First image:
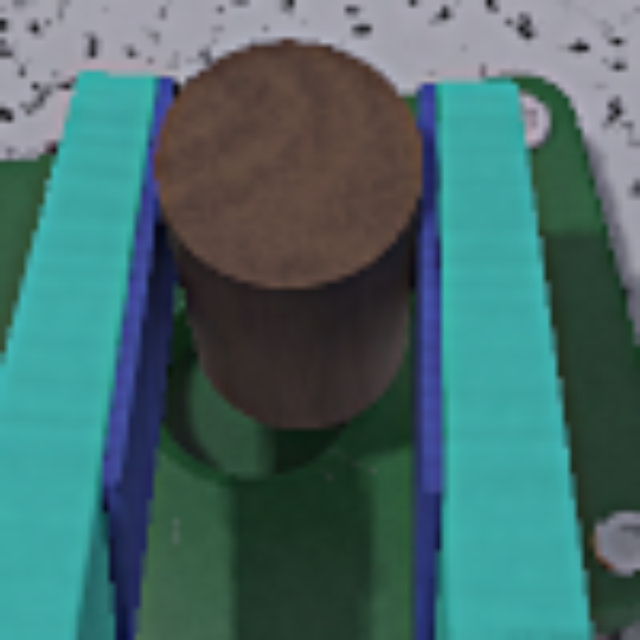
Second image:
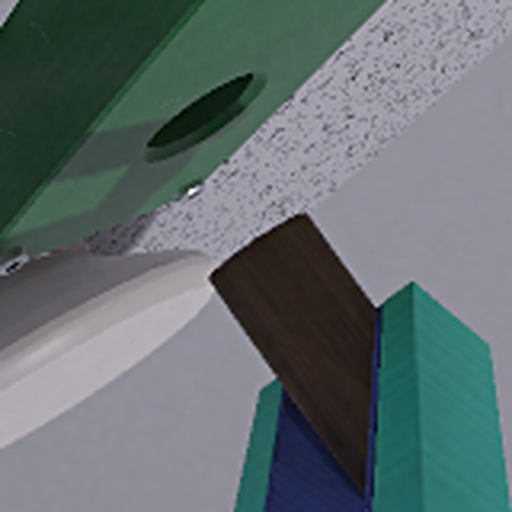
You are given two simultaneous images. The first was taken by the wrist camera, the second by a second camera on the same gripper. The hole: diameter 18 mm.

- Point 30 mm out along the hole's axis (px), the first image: (237, 277)
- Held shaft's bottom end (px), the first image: (300, 329)
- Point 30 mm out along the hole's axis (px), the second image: (331, 295)
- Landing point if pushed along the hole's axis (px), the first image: (305, 383)
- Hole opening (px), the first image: (254, 373)
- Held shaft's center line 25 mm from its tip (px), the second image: (365, 395)
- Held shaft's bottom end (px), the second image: (257, 246)
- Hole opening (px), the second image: (205, 118)
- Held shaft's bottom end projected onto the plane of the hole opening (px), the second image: (182, 137)

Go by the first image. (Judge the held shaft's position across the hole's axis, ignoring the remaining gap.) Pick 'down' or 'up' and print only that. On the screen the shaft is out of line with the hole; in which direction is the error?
down

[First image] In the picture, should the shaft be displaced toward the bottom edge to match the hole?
No
